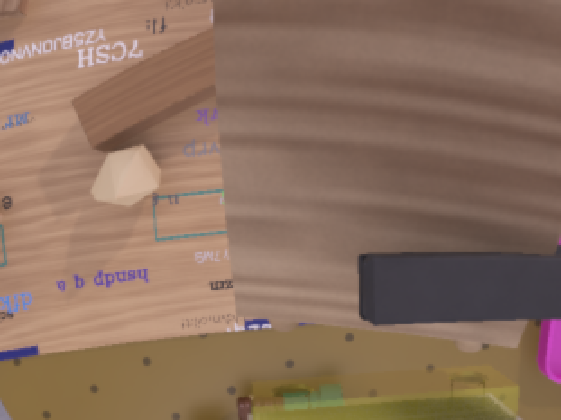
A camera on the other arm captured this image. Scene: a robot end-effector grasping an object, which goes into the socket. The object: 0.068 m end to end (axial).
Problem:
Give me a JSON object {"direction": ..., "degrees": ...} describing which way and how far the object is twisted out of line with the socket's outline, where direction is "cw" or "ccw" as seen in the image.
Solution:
{"direction": "cw", "degrees": 13.7}

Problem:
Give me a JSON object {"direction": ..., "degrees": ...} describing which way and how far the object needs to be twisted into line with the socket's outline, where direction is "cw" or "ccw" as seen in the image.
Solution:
{"direction": "ccw", "degrees": 13.7}

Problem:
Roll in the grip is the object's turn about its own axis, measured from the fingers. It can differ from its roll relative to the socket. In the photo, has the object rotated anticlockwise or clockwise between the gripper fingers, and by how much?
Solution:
It has rotated 13.8° clockwise between the fingers.

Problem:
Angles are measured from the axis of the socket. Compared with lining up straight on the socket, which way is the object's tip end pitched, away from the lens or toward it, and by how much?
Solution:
Away from the lens, 33.6°

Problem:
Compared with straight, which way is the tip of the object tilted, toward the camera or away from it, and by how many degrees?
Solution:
Away from the camera, 33.6°

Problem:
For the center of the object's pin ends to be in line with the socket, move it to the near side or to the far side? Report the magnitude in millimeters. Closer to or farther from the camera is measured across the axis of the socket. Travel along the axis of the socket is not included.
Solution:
1.1 mm to the near side

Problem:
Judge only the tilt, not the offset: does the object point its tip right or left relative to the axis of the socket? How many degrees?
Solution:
6.2 deg left

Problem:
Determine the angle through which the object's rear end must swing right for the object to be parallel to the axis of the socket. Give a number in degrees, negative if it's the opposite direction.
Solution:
-6.2
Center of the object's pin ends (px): [376, 332]
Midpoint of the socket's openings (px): [382, 383]
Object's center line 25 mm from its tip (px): [391, 222]
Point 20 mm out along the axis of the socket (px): [381, 278]
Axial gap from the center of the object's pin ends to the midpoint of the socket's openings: 9.7 mm
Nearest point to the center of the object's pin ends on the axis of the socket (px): [382, 333]
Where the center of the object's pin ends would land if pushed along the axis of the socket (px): [377, 381]
